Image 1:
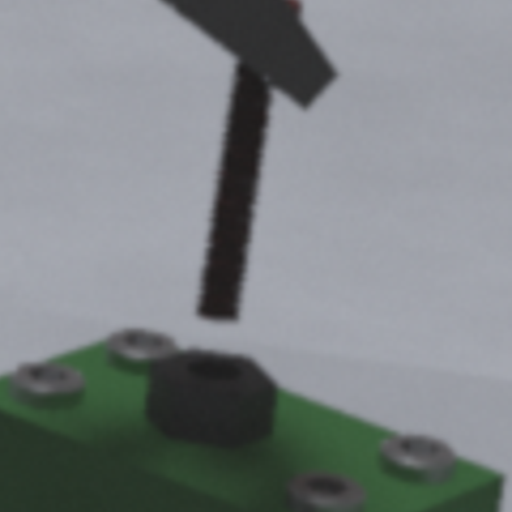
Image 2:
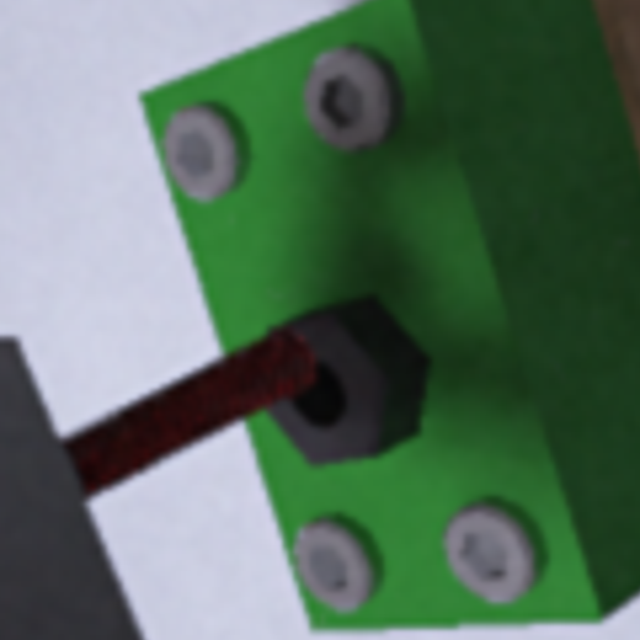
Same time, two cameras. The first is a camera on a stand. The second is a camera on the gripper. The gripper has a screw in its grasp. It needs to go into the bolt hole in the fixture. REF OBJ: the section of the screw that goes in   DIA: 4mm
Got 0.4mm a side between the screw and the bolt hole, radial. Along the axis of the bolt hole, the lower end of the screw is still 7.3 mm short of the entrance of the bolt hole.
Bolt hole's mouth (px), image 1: (214, 369)
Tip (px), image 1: (216, 318)
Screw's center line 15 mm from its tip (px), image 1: (244, 141)
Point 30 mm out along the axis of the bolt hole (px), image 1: (254, 35)
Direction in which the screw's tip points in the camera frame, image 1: [-0.15, 0.98, 0.15]
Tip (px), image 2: (294, 356)
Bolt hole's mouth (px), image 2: (316, 393)
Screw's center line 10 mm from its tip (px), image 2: (167, 422)
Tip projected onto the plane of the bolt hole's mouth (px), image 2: (368, 323)
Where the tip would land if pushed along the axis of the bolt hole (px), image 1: (207, 399)

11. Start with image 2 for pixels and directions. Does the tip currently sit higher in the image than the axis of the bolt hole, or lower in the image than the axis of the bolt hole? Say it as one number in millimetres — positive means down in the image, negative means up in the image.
-2.7

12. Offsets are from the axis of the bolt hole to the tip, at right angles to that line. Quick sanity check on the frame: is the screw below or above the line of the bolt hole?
Above

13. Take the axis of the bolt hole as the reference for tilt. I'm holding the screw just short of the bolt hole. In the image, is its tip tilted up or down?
Up

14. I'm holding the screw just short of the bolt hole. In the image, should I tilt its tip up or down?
Down

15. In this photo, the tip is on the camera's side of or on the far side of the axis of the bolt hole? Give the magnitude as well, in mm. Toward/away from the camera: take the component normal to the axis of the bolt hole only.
6.5 mm to the camera's side

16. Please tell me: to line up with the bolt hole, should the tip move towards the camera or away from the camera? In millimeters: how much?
6.5 mm away

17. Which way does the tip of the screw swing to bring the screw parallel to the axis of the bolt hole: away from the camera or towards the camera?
Away

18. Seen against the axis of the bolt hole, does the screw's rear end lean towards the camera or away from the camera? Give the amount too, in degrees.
10 degrees away

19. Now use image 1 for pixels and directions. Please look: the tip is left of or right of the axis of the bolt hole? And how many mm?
0.3 mm left
